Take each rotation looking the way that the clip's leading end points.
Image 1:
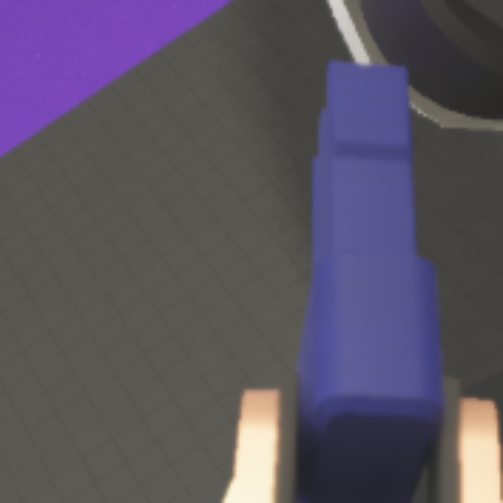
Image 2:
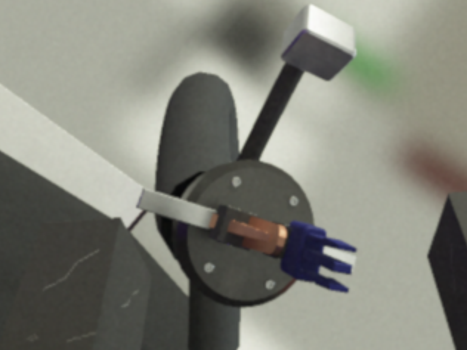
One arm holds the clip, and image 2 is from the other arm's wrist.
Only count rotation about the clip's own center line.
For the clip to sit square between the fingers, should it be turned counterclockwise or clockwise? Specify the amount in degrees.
5 degrees counterclockwise
